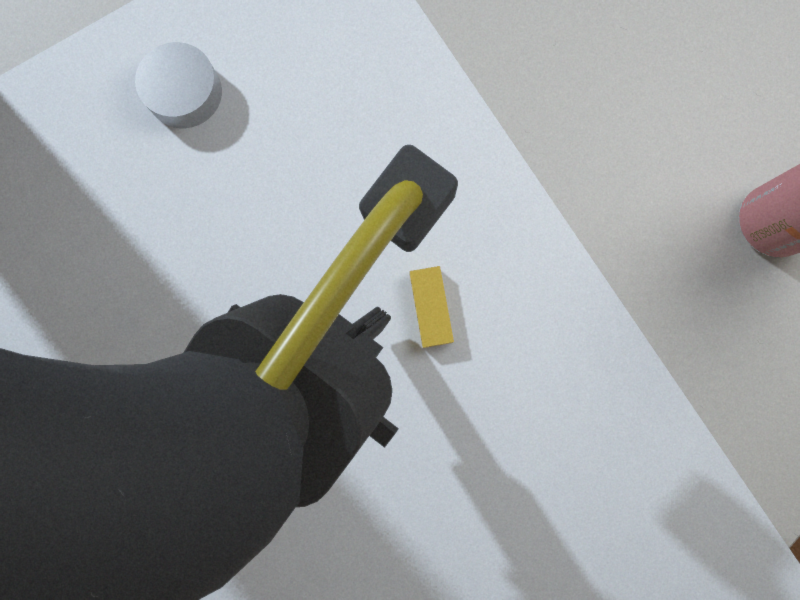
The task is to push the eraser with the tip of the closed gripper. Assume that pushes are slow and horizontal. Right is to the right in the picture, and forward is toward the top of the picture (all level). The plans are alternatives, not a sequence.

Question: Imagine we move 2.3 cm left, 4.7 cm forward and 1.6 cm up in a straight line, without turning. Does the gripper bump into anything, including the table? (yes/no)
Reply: no

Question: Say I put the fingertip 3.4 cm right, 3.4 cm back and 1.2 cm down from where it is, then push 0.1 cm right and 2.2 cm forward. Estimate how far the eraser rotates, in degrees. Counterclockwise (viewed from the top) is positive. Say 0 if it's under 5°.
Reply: 0

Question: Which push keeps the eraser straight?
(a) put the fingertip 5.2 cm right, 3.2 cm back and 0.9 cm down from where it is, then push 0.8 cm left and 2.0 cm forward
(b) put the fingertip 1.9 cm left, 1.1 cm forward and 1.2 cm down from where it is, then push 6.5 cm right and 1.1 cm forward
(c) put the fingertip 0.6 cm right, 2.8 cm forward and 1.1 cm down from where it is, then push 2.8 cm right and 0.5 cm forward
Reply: (a)
